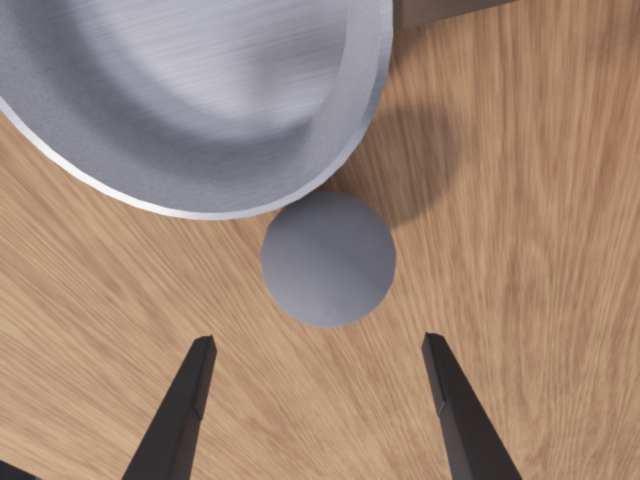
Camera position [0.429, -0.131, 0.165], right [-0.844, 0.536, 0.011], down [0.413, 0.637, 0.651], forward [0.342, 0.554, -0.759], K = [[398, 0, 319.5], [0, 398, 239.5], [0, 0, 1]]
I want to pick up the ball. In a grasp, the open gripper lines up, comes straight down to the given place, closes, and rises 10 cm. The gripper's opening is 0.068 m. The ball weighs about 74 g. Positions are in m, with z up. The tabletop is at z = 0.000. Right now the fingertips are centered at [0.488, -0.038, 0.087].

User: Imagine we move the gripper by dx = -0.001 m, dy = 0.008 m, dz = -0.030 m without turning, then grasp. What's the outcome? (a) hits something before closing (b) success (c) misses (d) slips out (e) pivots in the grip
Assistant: d

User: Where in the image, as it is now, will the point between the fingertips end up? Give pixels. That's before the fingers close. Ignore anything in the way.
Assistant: [330, 286]

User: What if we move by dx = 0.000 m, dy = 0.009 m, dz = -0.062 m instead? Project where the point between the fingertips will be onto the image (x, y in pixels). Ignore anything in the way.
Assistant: [328, 237]

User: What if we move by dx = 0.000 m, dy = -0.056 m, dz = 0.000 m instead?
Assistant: [198, 229]
